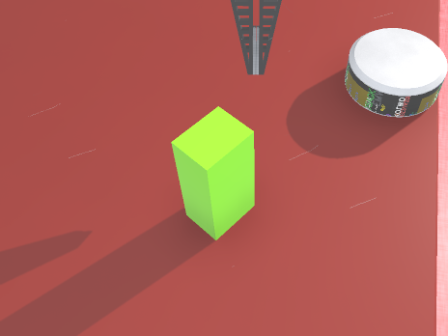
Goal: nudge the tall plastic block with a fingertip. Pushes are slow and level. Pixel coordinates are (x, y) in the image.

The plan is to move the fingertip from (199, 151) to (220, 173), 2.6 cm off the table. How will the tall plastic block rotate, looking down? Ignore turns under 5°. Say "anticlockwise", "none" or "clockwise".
clockwise
